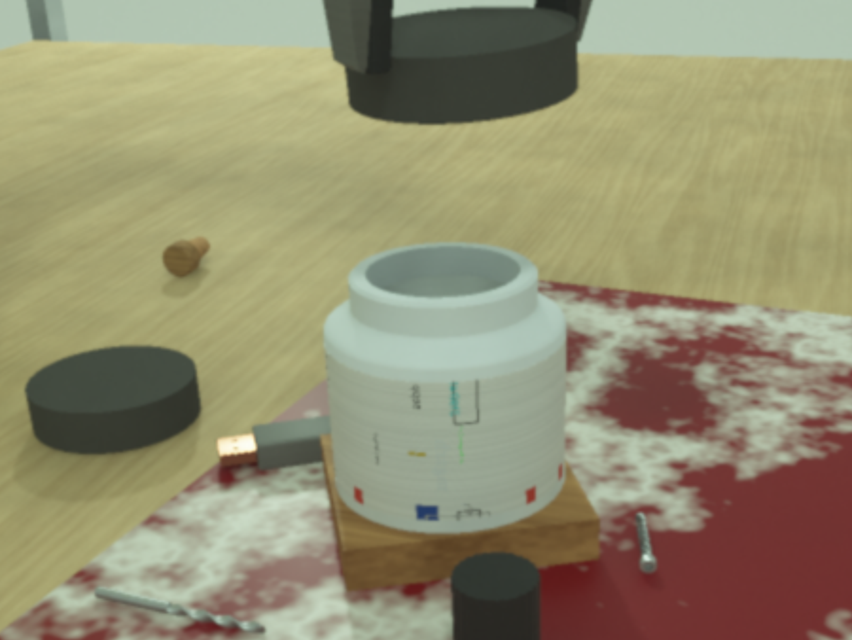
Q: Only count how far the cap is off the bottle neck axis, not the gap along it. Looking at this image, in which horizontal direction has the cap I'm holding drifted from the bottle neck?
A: To the right.
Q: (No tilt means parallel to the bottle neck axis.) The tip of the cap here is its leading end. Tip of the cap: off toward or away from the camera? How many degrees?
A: Away, 3°
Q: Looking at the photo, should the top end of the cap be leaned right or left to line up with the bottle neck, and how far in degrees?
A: Right, 3°
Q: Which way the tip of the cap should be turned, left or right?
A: It should be turned to the left.
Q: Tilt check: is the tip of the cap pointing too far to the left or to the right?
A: right
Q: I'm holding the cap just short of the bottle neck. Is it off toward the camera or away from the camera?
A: It's off toward the camera.
